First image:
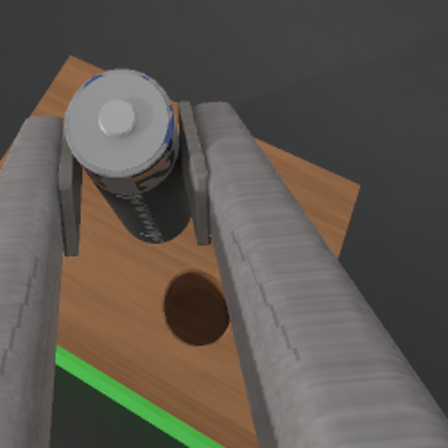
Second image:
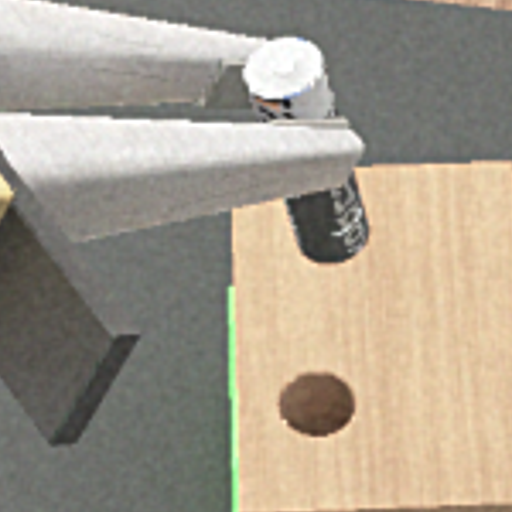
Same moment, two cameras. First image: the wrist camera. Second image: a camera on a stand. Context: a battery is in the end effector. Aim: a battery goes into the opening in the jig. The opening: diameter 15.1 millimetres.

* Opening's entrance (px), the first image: [197, 306]
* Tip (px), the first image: [155, 203]
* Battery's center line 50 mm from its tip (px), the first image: [118, 119]
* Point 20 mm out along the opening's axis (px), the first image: [201, 280]
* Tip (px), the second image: [333, 235]
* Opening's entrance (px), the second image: [318, 403]
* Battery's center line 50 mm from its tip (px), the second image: [283, 67]
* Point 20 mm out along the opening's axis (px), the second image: [317, 344]
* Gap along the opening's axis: 39 mm
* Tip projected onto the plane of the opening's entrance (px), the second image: [333, 352]
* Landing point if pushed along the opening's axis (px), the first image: [156, 265]
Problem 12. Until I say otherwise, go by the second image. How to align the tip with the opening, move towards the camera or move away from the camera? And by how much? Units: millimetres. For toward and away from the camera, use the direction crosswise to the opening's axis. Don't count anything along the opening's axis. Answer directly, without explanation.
Towards, 12 mm
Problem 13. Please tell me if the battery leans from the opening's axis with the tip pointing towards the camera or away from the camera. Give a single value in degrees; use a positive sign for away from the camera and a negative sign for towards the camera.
-1
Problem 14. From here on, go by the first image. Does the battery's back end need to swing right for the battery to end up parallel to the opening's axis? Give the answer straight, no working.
Yes
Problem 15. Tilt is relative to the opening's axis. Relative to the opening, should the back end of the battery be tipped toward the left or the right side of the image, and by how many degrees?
Toward the right side, 5 degrees
